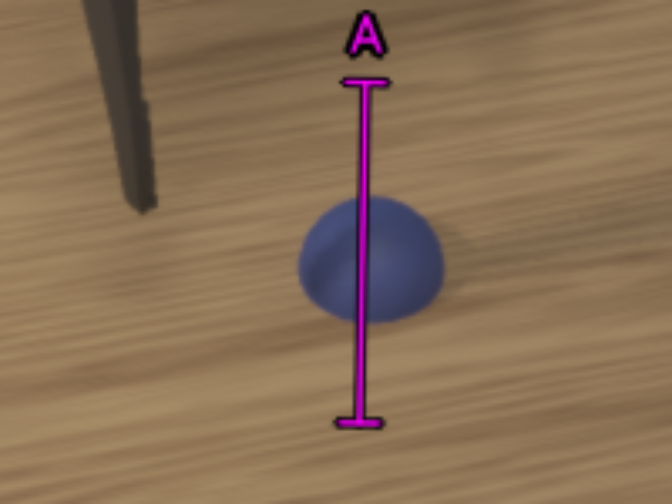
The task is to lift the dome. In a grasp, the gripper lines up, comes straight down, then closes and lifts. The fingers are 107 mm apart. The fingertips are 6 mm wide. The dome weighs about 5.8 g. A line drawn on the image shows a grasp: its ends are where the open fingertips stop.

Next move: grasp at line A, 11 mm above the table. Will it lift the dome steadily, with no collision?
No
